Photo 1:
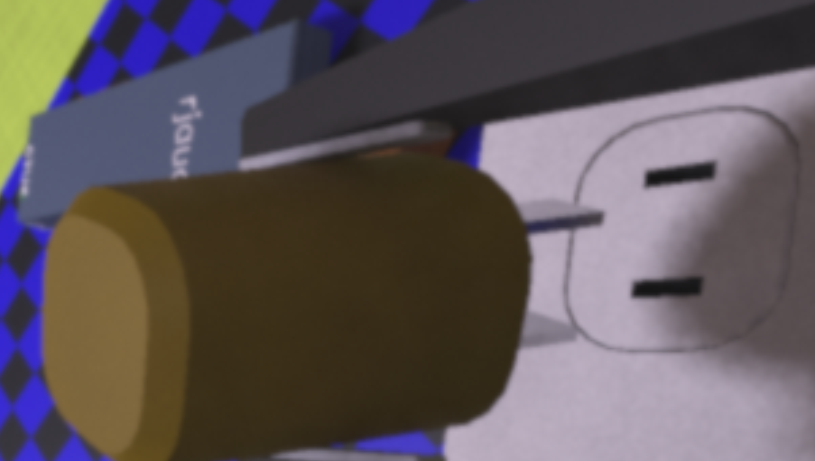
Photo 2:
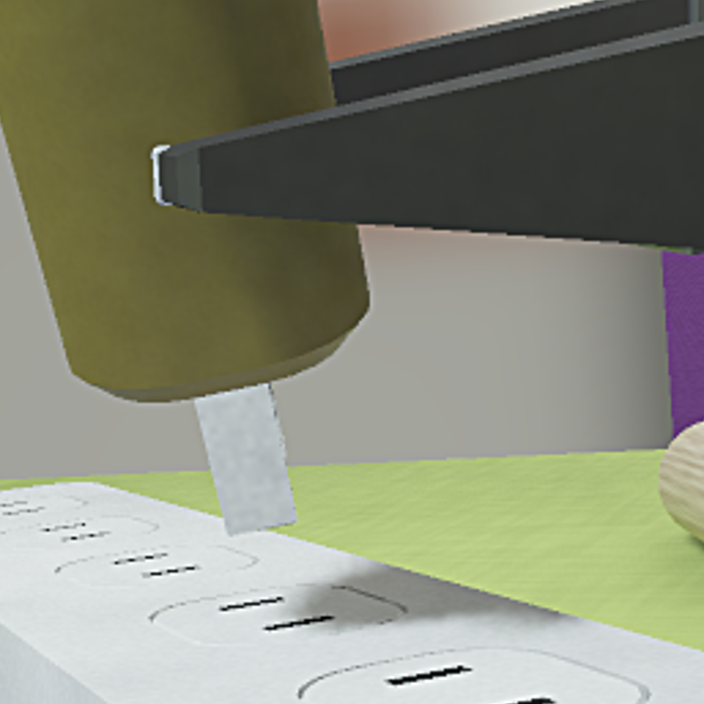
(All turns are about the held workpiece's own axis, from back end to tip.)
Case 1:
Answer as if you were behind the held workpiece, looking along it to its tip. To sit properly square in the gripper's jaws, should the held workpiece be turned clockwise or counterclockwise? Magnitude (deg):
counterclockwise, 21°
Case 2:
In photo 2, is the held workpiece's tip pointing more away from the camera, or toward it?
away
